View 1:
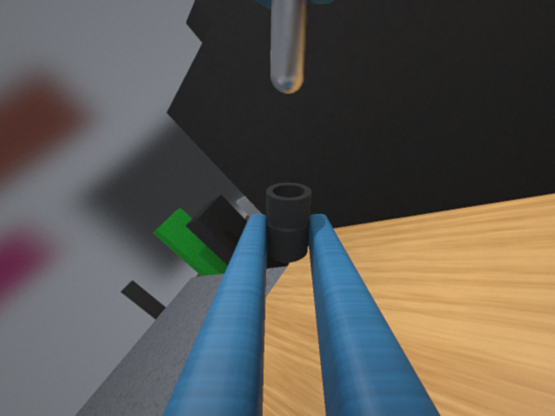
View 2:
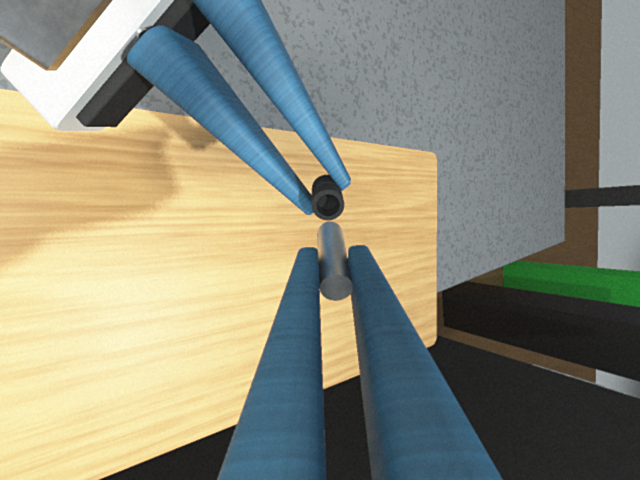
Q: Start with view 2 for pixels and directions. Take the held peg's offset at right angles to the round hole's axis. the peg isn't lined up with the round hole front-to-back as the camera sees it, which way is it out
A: forward, toward the camera
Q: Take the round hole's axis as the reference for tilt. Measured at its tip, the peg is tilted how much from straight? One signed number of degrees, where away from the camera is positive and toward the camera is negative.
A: -3°
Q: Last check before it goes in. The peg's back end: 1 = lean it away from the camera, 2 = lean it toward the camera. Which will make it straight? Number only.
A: 2
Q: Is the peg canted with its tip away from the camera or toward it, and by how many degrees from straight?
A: Tip toward the camera, 3°
